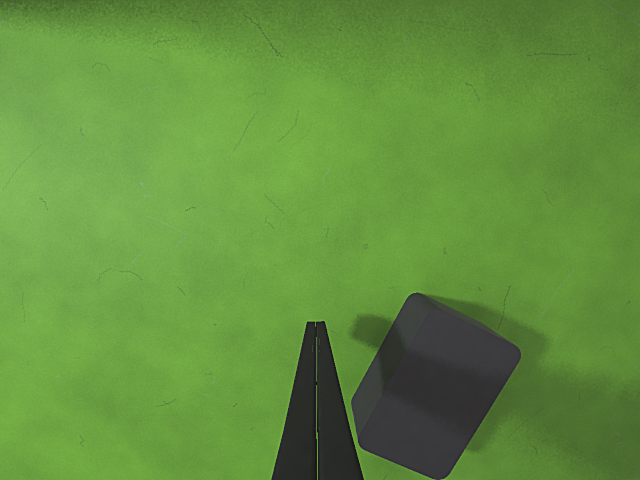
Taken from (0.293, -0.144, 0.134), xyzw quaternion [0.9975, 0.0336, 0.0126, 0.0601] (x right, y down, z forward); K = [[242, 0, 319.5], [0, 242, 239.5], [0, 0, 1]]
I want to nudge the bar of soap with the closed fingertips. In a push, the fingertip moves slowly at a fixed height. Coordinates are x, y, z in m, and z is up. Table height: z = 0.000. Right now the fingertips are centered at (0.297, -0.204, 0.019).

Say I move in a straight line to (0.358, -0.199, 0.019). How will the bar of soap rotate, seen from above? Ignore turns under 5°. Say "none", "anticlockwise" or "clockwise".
clockwise

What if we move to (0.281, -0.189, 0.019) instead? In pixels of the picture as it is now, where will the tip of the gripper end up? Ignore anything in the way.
(285, 301)

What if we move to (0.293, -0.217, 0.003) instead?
(307, 338)
